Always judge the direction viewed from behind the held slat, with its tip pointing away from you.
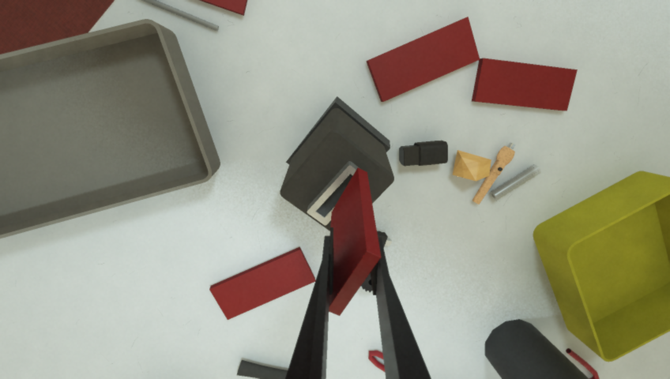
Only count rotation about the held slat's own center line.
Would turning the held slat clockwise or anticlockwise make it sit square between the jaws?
anticlockwise
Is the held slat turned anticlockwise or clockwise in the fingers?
clockwise
